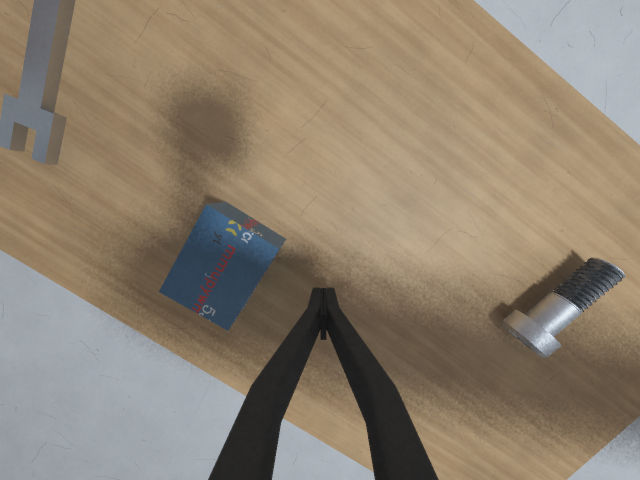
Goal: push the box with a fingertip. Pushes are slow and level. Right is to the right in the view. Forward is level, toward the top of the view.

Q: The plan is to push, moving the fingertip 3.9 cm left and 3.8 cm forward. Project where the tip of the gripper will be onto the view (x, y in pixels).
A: (264, 244)

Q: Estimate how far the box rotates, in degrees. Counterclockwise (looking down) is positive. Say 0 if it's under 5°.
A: 24

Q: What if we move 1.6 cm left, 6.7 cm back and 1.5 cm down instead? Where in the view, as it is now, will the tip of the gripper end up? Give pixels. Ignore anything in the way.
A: (302, 370)

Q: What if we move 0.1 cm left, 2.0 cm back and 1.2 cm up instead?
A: (321, 334)

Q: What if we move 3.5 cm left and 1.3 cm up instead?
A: (267, 307)
